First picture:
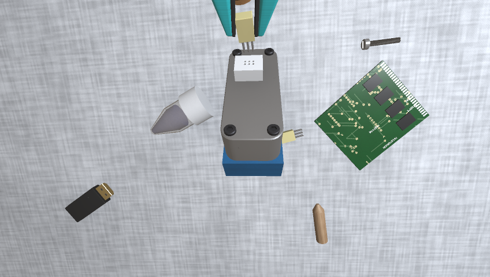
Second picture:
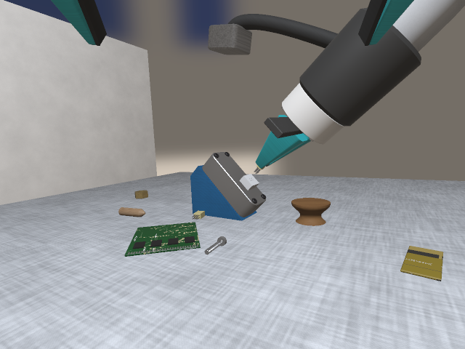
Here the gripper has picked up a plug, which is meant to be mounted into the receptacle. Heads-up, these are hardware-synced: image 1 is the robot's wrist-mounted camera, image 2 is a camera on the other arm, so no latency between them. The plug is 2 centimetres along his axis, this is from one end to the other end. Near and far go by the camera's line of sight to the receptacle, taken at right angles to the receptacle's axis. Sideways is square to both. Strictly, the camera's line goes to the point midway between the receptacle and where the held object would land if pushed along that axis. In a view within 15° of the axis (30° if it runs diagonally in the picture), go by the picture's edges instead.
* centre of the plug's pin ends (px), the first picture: (248, 50)
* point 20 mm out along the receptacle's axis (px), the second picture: (262, 167)
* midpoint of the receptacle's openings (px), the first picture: (248, 62)
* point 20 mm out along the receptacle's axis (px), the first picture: (247, 30)
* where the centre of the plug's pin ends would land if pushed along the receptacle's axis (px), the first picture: (249, 64)
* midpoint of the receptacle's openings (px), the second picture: (251, 179)
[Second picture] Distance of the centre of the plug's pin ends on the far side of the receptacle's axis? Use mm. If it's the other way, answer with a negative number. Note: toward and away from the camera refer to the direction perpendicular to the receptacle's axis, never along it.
0
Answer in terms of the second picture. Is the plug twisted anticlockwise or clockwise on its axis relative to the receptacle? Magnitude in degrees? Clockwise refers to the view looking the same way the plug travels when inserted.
Hard to tell from this view: somewhere between 15 degrees clockwise and 23 degrees anticlockwise. A closer look or another angle would help.
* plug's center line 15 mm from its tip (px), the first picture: (244, 25)
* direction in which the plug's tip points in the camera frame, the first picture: [0.14, 0.49, 0.86]
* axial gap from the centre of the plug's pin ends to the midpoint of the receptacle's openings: 10 mm
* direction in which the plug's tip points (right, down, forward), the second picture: [-0.57, 0.73, 0.37]
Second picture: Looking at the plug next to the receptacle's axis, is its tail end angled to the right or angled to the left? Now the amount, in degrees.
Unclear from this view: somewhere between 21 degrees left and 7 degrees right. I'd look again from closer, or from another side.
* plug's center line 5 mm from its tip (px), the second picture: (258, 169)
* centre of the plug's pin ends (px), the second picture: (255, 172)
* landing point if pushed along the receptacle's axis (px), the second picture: (250, 178)
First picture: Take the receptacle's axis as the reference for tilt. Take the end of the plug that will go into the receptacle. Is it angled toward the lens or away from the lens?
Away from the lens
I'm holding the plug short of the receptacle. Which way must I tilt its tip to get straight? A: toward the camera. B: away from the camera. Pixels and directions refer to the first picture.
A
